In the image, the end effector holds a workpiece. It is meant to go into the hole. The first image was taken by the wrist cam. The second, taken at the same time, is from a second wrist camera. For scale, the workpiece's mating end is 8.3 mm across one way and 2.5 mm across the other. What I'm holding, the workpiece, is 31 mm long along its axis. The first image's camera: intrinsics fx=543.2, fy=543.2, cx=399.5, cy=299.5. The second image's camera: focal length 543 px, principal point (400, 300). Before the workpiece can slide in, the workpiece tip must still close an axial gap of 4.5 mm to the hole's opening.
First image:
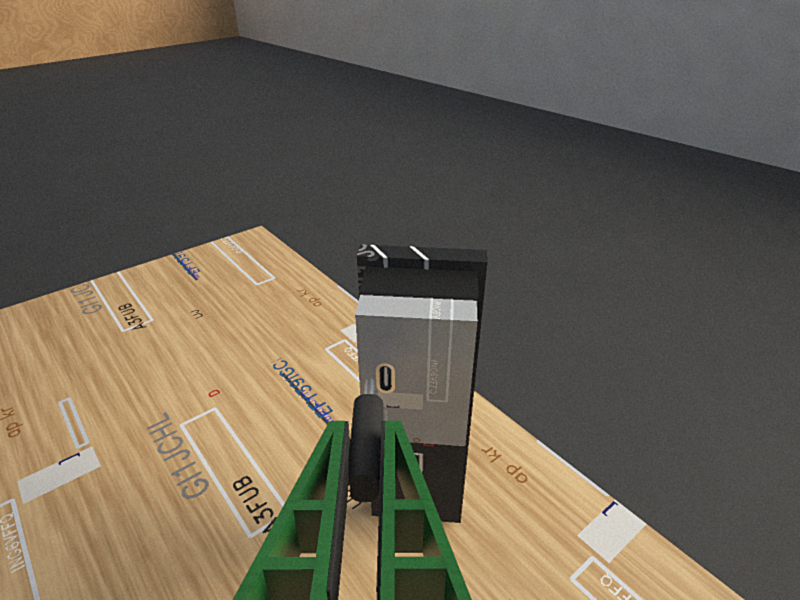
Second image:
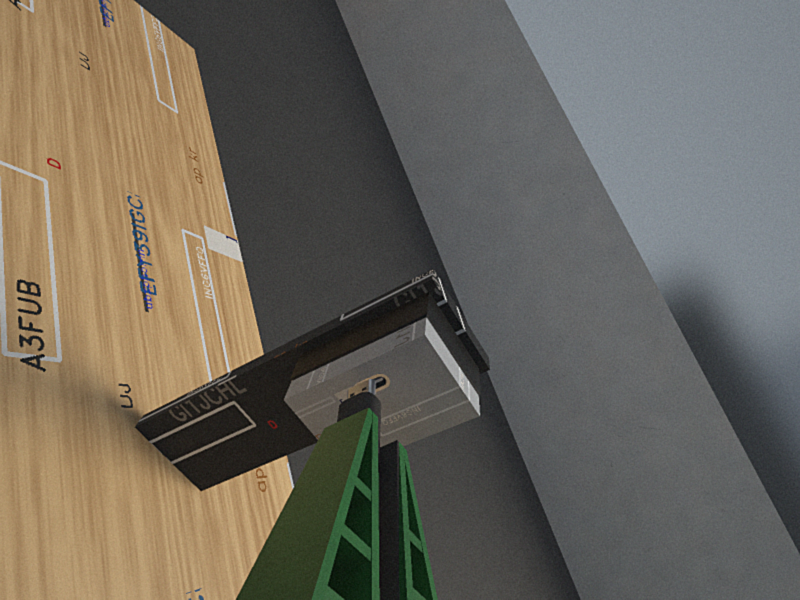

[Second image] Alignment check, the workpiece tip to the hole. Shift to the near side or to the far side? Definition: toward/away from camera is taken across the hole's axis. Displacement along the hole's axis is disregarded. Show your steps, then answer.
The second image: tip at (361, 386), hole at (371, 385)
The first image: tip at (370, 389), hole at (385, 378)
Let g be the gap along the axis, d the offset away from the second image's camera, and s the offset to the right in the second image
s ≈ -2.5 mm
In the second image it looks 0.8 mm out along the axis: 0.63 g + 0.78 d + 0.01 s = 0.8
In the first image it looks -3.5 mm across the axis (right is positive): 0.82 d + 0.57 s = -3.5
Solving: g = 4.4 mm, d = -2.5 mm
Answer: Far side
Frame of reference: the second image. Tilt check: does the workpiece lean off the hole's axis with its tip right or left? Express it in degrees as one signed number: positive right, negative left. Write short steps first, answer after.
Tip at (361, 386)
10 mm back along its center line: (359, 413)
If it were straight, that would be at (355, 411)
The difference has a component of 4.0 px right
At about 4.07 px/mm, that's 4.0 / 4.07 = 1.0 mm
Its tail end leans asin(1.0 / 10) = 6° that way, so its tip points left
Answer: -6
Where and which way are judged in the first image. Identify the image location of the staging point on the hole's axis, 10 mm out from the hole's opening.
(381, 405)
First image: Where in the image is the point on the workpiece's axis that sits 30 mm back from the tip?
(364, 483)
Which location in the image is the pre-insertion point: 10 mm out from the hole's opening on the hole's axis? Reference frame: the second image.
(366, 409)
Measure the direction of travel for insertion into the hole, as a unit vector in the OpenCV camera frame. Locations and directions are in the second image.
[0.08, -0.48, 0.87]
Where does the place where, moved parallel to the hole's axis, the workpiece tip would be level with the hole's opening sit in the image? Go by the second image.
(364, 375)
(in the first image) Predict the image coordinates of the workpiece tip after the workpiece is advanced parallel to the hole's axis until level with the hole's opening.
(372, 378)
